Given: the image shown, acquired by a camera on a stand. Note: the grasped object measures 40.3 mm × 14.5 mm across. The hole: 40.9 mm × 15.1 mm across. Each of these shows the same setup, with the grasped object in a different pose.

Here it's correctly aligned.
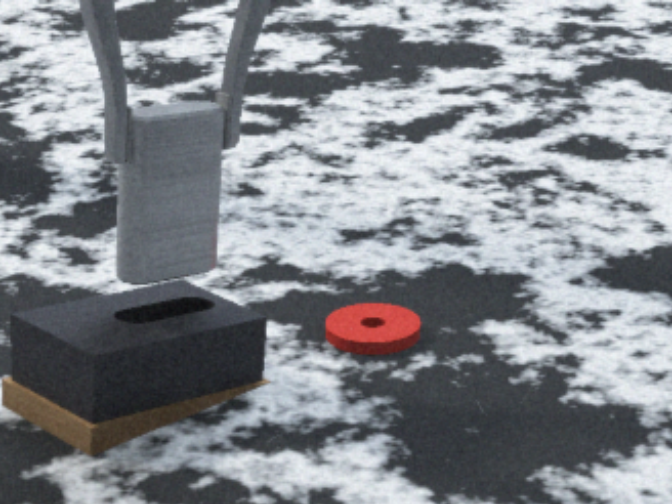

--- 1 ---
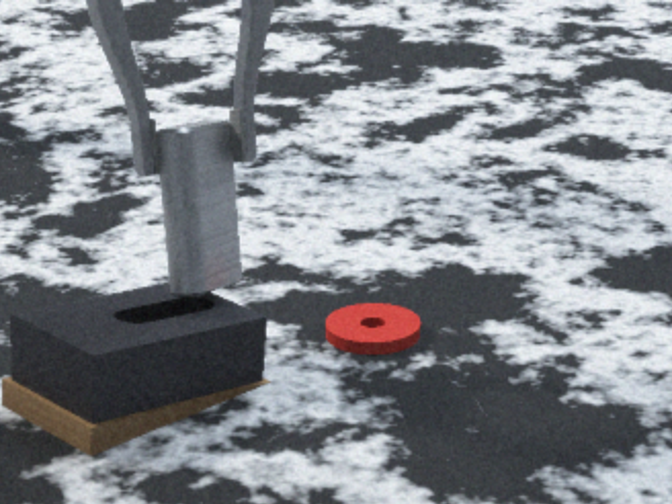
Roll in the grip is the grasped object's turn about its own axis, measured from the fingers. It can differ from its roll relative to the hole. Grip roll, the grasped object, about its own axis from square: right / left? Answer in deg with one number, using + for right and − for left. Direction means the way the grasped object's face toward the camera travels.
30
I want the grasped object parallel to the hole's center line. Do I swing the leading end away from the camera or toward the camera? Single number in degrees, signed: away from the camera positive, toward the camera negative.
9
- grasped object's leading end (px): [207, 287]
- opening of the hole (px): [165, 309]
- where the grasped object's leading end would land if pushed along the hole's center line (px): [206, 298]
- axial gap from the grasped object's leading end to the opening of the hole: 4.0 mm

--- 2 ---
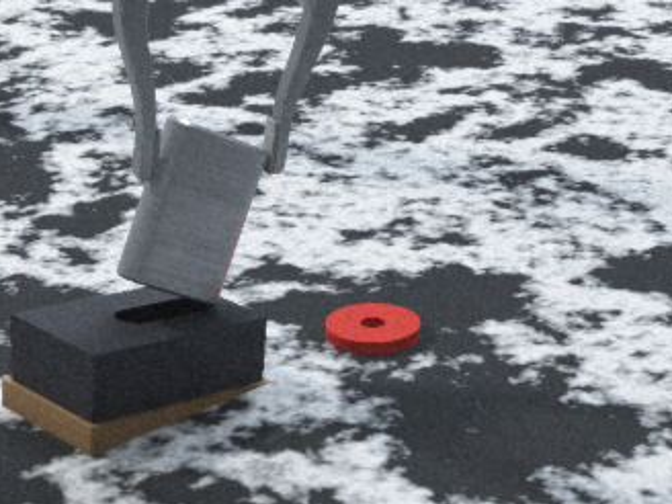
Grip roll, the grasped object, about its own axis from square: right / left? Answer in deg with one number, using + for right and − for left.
1
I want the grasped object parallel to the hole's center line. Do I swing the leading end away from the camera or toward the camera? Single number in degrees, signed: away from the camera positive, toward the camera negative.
13
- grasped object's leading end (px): [166, 290]
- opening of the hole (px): [165, 309]
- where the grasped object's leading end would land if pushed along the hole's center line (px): [165, 310]
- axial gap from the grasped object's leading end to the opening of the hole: 7.0 mm

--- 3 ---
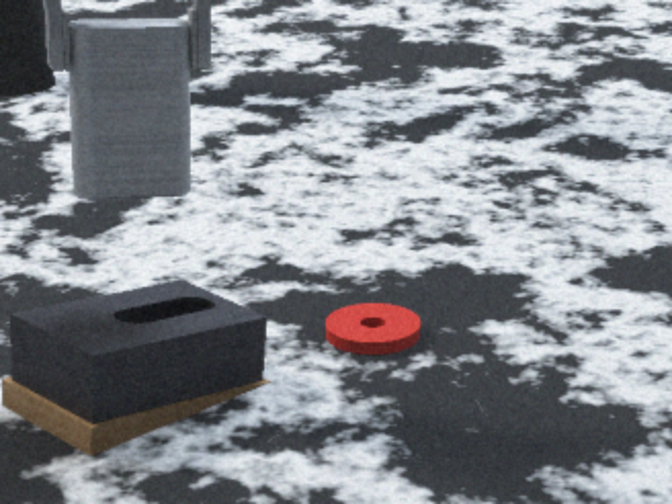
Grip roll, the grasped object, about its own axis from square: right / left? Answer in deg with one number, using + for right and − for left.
0
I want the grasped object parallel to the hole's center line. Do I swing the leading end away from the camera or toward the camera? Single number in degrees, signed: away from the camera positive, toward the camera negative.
4
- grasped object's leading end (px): [132, 195]
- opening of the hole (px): [165, 309]
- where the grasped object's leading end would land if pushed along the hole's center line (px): [129, 306]
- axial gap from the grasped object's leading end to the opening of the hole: 39.1 mm

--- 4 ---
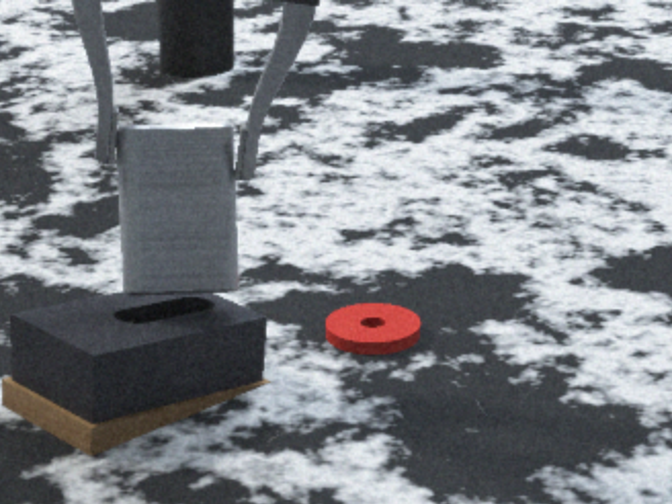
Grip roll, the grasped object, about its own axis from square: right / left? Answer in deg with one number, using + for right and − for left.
4
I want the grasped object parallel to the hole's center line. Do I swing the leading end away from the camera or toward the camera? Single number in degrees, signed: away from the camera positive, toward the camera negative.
16
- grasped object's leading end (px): [181, 293]
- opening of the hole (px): [165, 309]
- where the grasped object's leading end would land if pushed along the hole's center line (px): [180, 312]
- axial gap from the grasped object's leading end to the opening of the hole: 6.8 mm

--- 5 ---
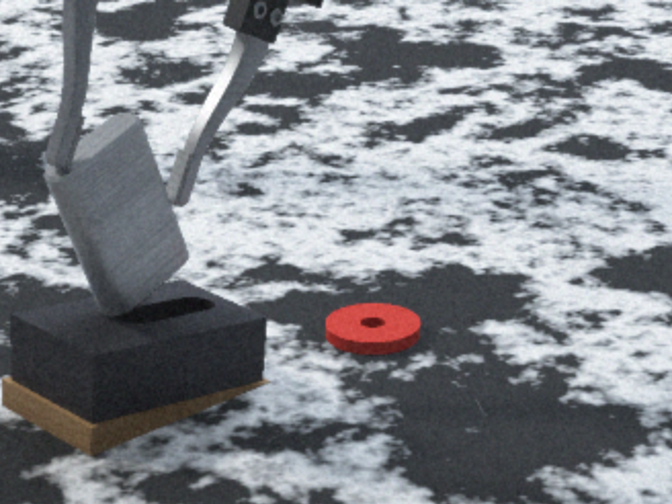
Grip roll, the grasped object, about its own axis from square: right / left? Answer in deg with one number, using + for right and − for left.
4
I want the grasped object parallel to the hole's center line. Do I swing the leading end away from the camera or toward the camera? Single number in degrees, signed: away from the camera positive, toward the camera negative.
-16
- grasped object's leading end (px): [145, 284]
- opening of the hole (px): [165, 309]
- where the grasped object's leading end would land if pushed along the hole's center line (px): [145, 306]
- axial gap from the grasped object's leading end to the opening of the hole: 8.2 mm

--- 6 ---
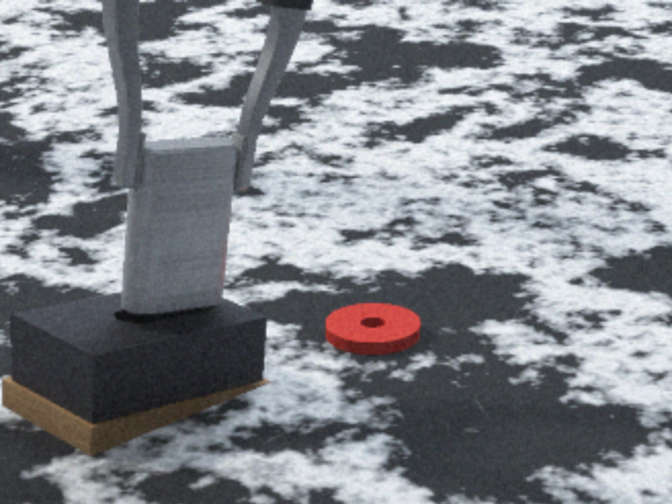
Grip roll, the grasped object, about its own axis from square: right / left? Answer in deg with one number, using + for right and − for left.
0
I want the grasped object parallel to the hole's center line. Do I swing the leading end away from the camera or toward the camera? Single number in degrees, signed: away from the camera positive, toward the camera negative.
1
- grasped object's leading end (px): [171, 306]
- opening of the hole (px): [165, 309]
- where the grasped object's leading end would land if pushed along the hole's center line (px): [171, 313]
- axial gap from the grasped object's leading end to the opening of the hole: 2.6 mm
